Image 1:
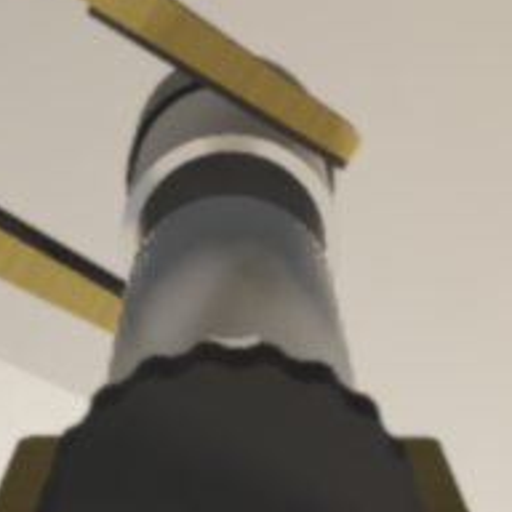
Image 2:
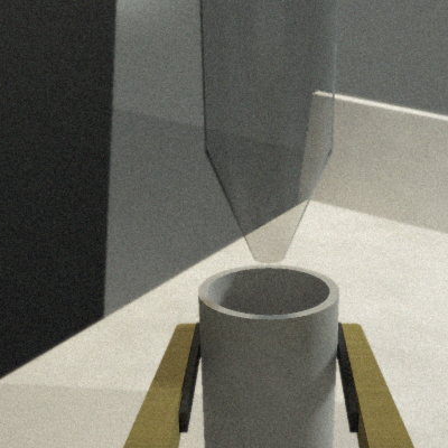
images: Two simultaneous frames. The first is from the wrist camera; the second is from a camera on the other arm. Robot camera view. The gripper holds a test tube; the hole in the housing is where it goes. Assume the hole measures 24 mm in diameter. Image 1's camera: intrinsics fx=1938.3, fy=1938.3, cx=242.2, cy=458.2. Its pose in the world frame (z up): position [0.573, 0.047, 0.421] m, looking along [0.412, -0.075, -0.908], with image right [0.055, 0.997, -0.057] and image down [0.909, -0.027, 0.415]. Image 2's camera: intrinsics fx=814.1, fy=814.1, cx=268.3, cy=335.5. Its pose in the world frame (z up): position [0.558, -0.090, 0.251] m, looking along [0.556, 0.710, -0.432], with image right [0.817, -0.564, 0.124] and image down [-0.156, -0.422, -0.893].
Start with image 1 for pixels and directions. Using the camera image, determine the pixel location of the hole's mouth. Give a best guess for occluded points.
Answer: (230, 246)
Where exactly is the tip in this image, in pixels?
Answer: (230, 257)
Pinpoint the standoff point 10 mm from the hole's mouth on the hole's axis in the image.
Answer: (230, 263)
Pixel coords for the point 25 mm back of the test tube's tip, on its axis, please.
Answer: (230, 307)
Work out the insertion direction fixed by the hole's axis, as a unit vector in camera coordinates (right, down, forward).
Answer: [-0.01, -0.32, 0.95]
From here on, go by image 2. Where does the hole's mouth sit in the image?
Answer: (268, 289)
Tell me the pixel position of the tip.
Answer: (268, 258)
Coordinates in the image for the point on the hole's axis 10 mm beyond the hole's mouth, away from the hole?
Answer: (268, 241)
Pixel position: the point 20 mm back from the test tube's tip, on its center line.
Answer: (268, 155)
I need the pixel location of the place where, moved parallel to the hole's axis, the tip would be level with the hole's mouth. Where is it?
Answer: (268, 289)
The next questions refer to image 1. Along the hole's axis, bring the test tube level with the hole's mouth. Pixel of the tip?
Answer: (230, 246)
